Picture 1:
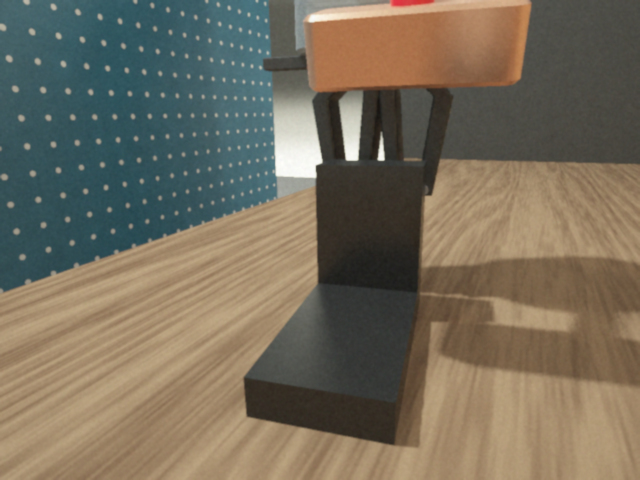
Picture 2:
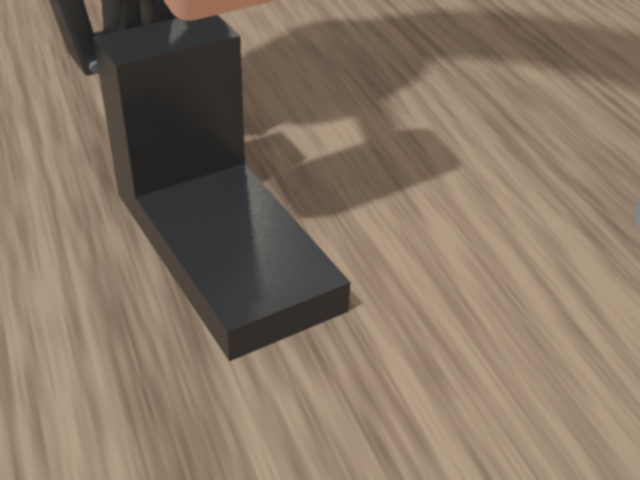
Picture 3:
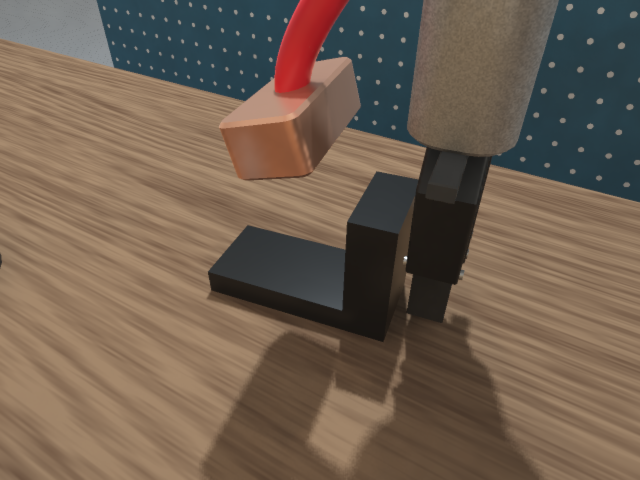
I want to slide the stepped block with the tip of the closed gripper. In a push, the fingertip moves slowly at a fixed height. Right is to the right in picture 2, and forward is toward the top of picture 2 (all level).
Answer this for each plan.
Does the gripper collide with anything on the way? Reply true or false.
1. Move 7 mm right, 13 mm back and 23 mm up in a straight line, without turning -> true
